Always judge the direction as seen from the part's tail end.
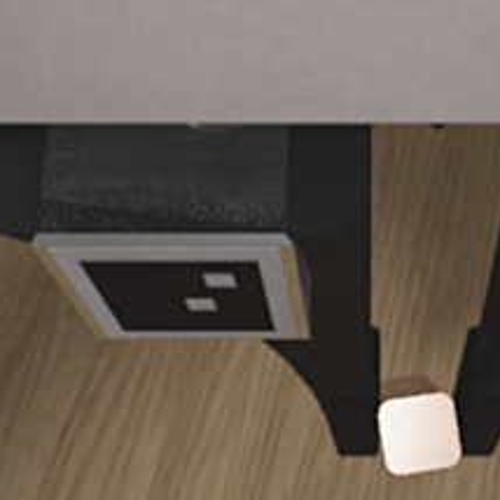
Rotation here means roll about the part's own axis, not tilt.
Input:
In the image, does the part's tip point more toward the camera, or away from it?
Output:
Away
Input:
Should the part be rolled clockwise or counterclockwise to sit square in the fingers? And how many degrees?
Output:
Clockwise, 9 degrees
